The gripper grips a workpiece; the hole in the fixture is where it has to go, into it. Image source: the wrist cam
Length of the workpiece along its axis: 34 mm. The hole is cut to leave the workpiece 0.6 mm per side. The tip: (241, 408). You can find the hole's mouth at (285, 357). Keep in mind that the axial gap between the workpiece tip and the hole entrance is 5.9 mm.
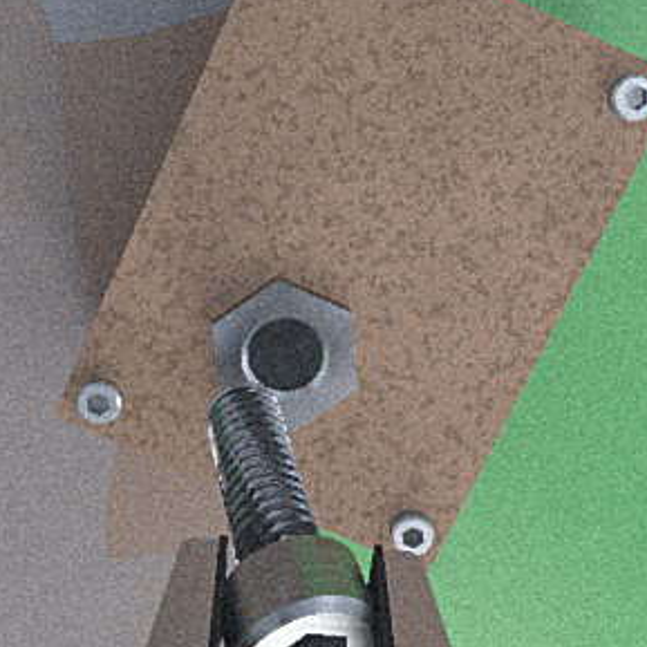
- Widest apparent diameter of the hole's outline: 77 px
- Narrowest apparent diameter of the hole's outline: 73 px
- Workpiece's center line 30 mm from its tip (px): (298, 623)
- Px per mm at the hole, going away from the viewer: 6.7
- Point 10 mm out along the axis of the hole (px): (285, 390)
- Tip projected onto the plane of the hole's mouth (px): (243, 387)
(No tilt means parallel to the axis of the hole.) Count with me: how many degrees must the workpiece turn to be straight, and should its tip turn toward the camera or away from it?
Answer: 15 degrees, away from the camera.
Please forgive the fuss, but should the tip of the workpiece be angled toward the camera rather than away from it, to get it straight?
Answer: No
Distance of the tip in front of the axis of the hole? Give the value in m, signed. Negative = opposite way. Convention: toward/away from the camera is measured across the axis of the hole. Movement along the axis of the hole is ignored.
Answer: -0.005
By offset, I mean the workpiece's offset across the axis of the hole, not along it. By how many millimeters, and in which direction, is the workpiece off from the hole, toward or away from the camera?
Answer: 5 mm away from the camera
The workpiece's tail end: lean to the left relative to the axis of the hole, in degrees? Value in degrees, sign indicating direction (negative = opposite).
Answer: -15
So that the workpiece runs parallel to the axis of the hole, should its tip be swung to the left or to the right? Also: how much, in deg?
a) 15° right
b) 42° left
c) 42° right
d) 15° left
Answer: a
